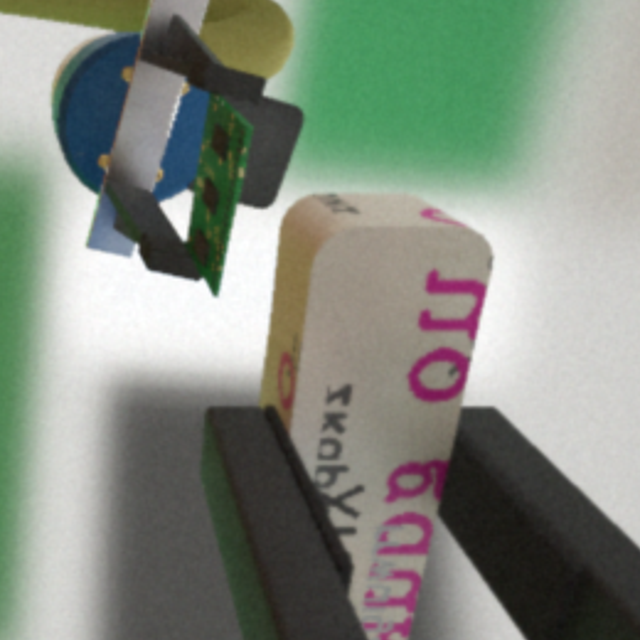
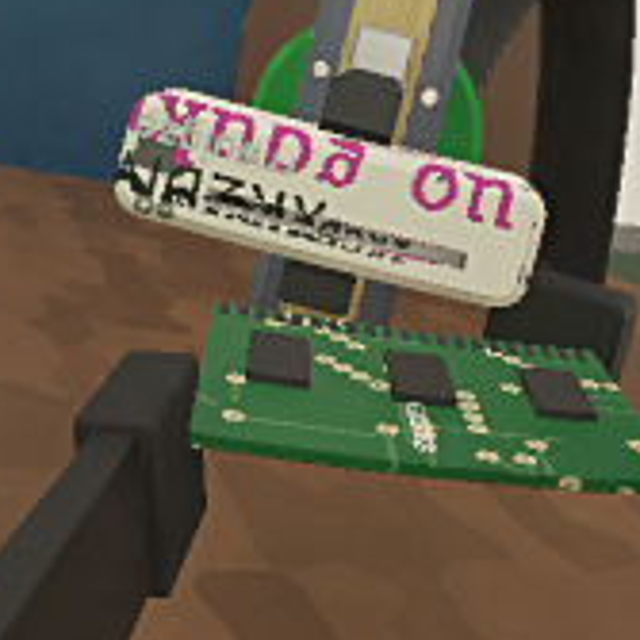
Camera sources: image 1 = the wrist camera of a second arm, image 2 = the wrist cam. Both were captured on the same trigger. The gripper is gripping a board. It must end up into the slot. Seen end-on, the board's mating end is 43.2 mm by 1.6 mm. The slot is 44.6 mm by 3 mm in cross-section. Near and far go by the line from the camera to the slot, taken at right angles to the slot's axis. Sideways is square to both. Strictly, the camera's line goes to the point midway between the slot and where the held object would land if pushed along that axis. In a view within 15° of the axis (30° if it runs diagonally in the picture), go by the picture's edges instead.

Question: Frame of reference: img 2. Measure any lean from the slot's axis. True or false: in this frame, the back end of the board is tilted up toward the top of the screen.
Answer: False
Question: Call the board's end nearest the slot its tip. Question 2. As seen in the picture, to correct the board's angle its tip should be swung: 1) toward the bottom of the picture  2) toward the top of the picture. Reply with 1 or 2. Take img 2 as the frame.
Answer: 1
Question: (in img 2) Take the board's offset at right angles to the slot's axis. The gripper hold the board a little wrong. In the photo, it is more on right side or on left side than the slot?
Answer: Right side
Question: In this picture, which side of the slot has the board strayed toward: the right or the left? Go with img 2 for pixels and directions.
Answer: It has strayed toward the right.
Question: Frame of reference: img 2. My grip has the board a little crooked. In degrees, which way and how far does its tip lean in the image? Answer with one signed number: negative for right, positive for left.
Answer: 5°
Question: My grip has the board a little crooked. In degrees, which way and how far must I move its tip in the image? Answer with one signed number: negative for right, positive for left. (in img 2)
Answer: -5°
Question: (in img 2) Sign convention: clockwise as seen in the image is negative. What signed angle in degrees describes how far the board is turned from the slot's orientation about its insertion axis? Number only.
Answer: 4
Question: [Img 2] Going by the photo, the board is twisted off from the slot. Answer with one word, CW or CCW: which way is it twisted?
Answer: CCW
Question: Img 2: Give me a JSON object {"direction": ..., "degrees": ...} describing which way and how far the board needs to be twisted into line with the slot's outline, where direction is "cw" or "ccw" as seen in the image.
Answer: {"direction": "cw", "degrees": 4}
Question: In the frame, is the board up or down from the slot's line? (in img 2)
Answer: It's down from the line in the frame.
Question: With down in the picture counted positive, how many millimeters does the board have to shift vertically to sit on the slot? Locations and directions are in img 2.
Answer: -1.4 mm
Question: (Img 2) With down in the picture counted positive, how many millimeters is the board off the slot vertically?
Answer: 1.4 mm
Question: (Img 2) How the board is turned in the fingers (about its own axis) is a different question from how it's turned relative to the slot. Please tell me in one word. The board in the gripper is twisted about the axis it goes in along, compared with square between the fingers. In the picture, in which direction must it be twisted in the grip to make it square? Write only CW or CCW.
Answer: CCW
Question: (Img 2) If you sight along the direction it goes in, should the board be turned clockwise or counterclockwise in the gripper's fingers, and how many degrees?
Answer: Counterclockwise, 10 degrees
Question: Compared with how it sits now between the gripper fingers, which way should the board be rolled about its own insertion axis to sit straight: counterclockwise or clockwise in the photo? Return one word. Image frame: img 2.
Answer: counterclockwise
